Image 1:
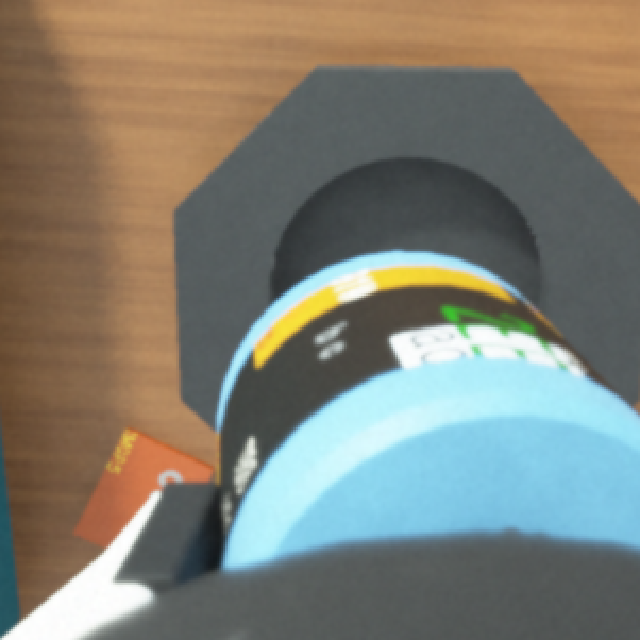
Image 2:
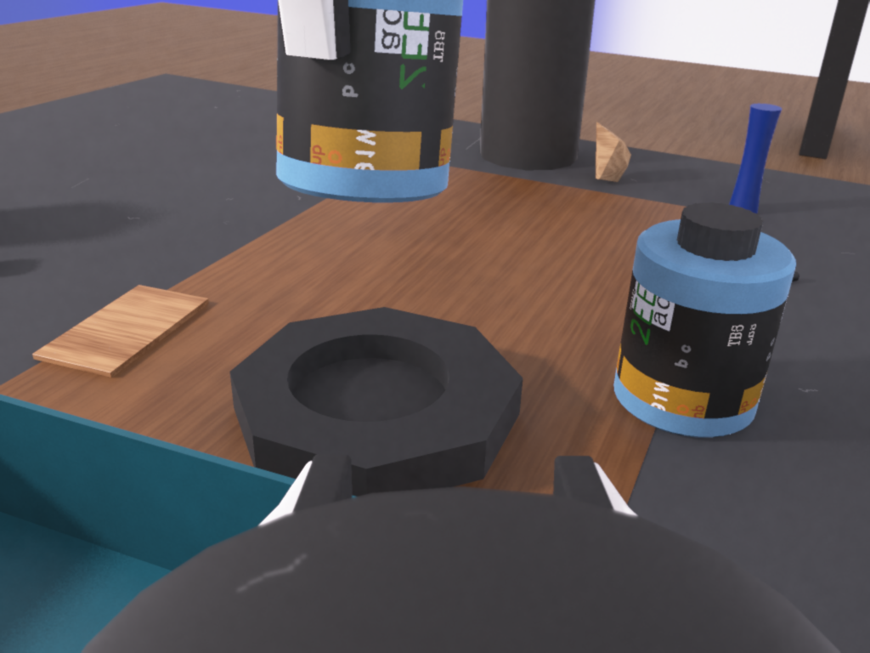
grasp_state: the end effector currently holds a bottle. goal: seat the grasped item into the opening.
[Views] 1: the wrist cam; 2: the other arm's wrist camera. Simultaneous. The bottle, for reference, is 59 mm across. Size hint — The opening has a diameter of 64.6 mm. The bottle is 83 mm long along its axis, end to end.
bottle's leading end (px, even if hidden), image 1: x=397, y=422
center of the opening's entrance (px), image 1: x=408, y=296
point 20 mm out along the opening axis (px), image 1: x=410, y=320
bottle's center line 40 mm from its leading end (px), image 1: x=441, y=527
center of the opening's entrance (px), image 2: x=368, y=374
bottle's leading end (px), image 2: x=362, y=184
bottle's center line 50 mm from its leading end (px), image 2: x=369, y=31
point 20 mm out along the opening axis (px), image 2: x=368, y=330
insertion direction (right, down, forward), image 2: [-0.03, 0.87, 0.48]
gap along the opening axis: 80.4 mm
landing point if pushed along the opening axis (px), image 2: x=365, y=378
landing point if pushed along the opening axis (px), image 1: x=394, y=297
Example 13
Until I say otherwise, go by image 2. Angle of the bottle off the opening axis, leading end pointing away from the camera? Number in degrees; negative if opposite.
-7
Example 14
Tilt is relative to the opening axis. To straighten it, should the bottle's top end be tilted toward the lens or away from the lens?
Toward the lens, 7 degrees.
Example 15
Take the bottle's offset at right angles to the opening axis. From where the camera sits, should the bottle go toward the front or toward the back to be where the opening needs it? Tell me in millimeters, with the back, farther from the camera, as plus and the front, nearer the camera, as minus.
+3.2 mm
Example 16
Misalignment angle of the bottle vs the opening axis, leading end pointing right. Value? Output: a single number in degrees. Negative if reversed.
-3
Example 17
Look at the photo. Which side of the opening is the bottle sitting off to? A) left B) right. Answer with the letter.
A
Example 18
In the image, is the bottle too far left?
Yes
